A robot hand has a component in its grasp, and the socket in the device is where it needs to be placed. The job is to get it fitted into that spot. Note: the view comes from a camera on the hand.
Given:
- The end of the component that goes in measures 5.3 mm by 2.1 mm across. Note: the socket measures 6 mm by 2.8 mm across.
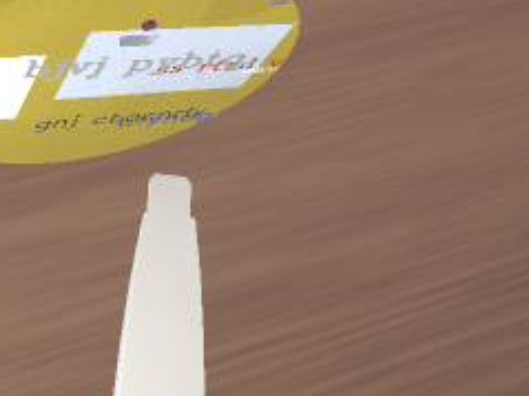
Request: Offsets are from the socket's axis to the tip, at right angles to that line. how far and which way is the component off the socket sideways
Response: 0.9 mm left
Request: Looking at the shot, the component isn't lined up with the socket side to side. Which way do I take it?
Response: Right
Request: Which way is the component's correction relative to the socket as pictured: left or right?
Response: Right
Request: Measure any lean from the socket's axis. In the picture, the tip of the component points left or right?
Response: right
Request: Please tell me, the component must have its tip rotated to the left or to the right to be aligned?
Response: To the left.
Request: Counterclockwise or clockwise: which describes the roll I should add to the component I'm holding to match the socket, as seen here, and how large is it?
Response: Clockwise, 11.7°.
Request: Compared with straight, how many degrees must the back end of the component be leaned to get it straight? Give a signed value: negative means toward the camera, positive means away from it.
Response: +14.4°
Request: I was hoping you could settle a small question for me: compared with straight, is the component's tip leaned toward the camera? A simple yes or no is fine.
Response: No
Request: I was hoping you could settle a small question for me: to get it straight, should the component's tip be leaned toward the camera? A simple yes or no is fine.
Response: Yes
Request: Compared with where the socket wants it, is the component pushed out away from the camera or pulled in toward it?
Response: Pulled in
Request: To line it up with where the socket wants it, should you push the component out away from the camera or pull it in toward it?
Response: Push out
